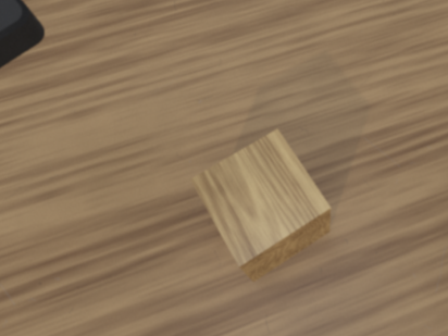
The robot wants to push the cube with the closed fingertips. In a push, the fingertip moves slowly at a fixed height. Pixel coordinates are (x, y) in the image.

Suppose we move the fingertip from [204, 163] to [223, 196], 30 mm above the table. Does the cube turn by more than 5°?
Yes.
